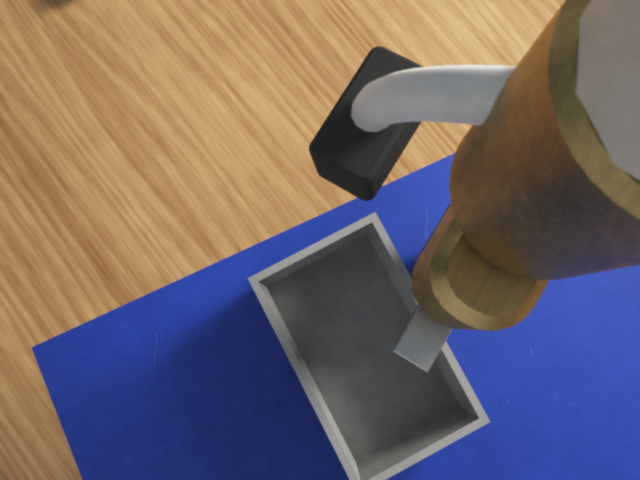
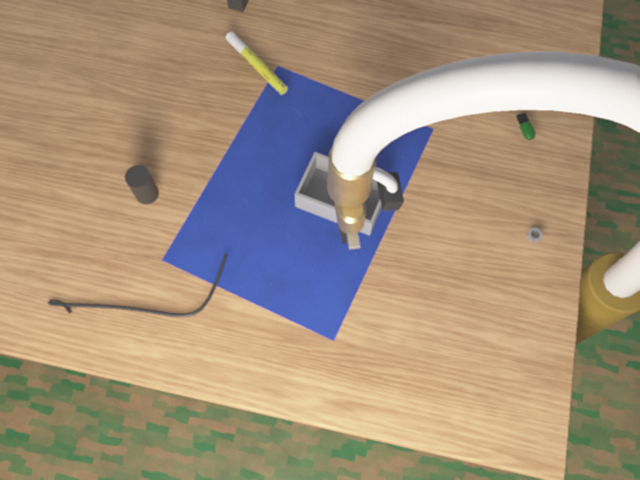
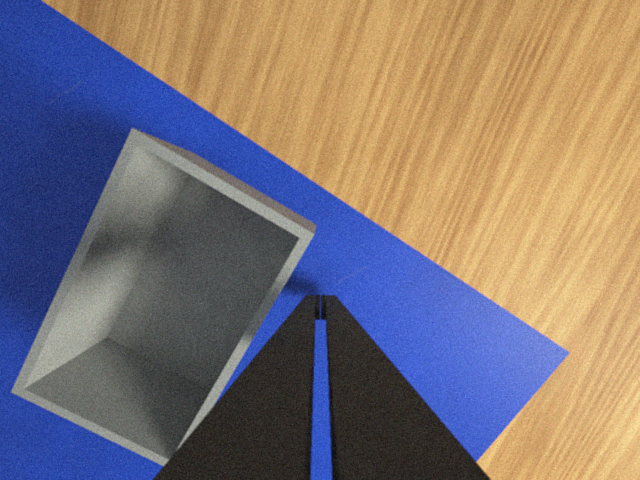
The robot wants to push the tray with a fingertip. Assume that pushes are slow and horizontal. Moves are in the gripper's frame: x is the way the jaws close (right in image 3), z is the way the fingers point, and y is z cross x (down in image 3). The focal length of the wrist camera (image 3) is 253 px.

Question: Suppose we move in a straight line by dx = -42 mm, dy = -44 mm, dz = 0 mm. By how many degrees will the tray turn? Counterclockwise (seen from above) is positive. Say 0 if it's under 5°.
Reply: 35
